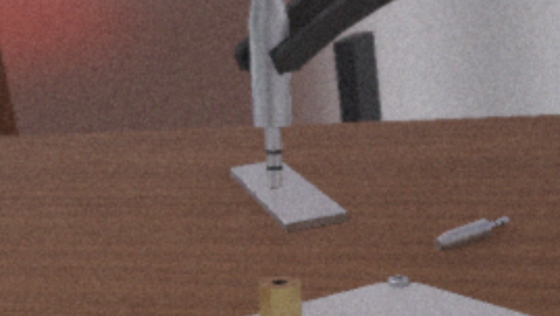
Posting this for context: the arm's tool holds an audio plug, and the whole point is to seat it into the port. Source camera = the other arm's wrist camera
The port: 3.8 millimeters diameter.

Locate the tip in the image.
[275, 188]

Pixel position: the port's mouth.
[279, 282]

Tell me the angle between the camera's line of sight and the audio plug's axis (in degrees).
79 degrees

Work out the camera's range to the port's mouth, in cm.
23.4 cm

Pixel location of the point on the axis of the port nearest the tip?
[275, 188]

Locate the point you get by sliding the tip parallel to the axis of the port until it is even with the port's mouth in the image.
[279, 282]
